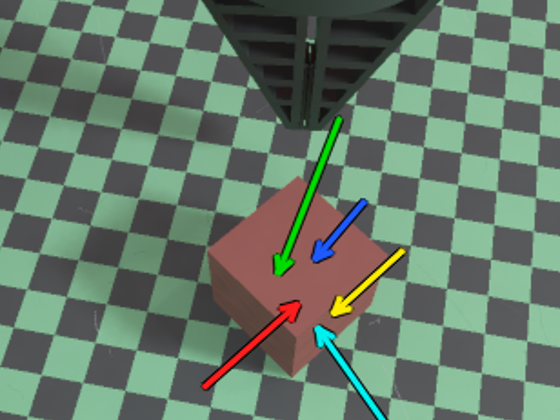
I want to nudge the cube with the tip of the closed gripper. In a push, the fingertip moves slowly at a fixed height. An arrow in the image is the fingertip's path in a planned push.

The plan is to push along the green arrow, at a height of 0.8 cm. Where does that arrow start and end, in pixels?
From (339, 119) to (278, 272)

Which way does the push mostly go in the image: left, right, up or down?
down

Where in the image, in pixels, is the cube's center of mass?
(294, 279)

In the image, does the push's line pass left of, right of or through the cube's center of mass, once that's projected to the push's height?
Left of it

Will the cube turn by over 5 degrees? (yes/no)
yes
